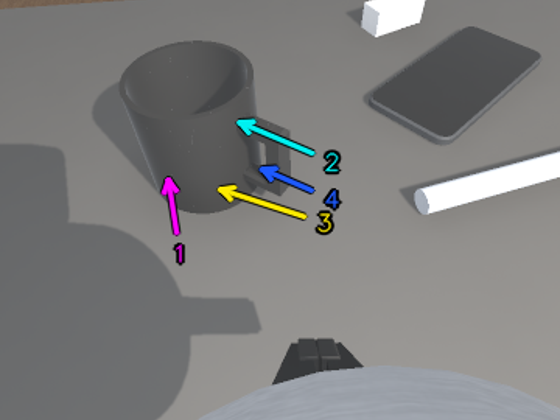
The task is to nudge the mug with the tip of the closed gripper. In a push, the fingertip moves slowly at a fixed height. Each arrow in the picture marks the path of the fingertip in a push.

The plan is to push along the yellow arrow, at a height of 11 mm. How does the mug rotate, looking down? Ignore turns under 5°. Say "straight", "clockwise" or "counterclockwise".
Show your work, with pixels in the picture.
The push goes from (304, 216) to (220, 189).
In the picture, it goes mostly left.
The center of mass is at (208, 140). Projected to the push's height, it's at (213, 164).
The push's line passes below the center of mass.
Pushing left, below the center of mass, turns it clockwise.
Answer: clockwise
